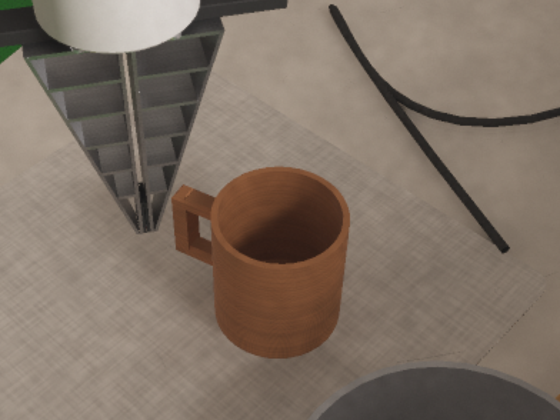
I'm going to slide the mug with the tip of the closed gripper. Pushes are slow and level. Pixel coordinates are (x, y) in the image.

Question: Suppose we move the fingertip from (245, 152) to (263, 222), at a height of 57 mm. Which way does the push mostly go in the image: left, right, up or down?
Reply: down

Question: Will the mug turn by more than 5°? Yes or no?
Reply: No
